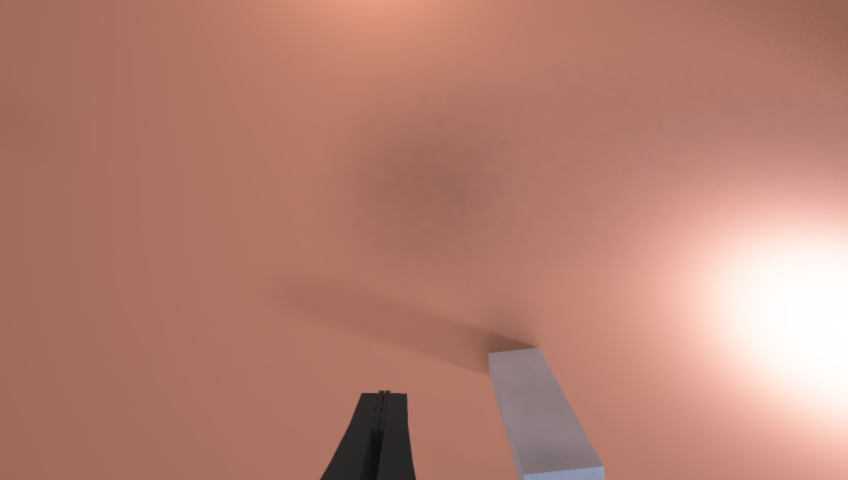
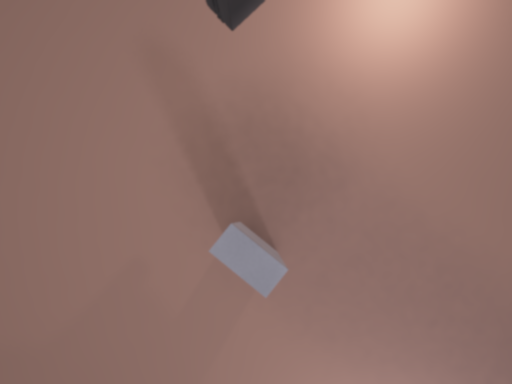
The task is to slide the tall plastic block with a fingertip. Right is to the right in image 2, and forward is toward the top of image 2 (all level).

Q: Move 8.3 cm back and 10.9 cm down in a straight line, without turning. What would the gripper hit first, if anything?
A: The tall plastic block
